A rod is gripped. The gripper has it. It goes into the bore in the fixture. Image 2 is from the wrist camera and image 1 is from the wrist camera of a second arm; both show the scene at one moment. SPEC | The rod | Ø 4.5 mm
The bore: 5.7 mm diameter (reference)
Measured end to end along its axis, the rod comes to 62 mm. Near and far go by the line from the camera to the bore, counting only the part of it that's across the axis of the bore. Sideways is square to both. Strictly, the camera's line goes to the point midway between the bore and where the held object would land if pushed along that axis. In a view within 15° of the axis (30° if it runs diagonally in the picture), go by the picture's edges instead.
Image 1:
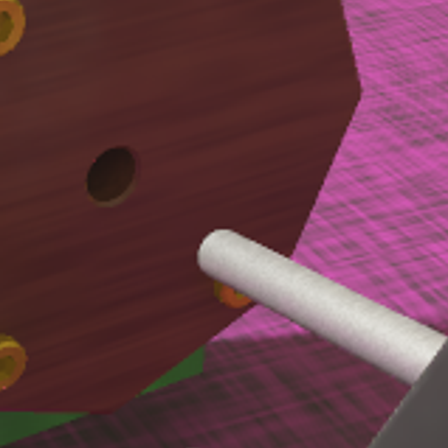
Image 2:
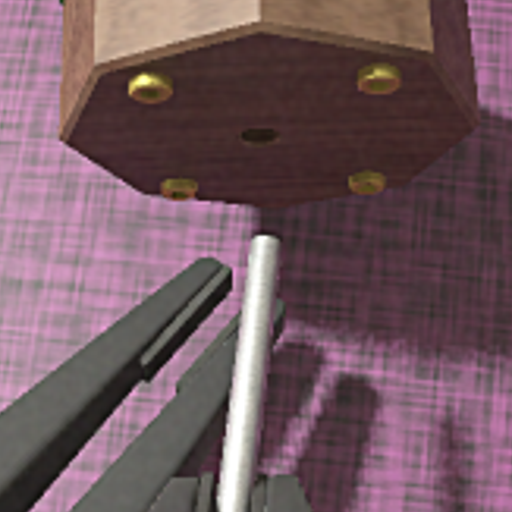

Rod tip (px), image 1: (220, 253)
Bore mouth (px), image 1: (113, 176)
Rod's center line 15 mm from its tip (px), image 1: (312, 301)
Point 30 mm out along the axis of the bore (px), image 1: (311, 322)
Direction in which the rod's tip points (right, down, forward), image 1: [-0.44, -0.34, 0.83]
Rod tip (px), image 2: (266, 244)
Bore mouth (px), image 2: (259, 137)
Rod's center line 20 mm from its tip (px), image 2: (251, 370)
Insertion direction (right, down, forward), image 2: [-0.01, -0.98, 0.19]
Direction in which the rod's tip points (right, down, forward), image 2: [0.13, -0.91, 0.39]
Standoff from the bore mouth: 17 mm
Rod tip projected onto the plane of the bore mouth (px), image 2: (263, 138)
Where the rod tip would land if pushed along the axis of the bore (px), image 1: (117, 178)

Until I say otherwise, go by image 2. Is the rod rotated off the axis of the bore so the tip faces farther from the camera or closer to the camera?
Farther

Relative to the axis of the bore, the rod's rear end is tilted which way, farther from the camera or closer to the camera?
Closer

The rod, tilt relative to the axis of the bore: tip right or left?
Right

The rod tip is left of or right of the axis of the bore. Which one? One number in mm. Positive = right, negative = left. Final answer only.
0

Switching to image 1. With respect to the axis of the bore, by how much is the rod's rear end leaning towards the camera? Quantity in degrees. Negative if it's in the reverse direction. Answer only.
+14

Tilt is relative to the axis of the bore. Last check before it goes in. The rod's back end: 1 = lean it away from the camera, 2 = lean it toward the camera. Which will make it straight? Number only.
1
